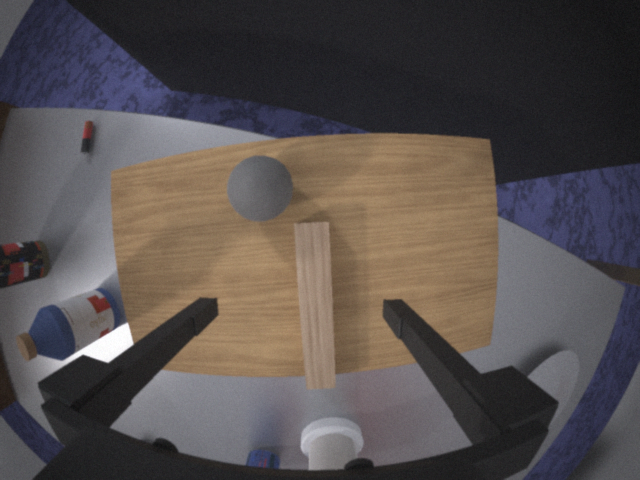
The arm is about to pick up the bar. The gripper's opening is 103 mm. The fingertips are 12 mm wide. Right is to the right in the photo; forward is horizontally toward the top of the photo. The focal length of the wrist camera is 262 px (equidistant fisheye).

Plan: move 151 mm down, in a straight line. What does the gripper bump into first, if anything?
The table

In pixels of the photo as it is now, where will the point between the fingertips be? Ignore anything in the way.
[306, 266]
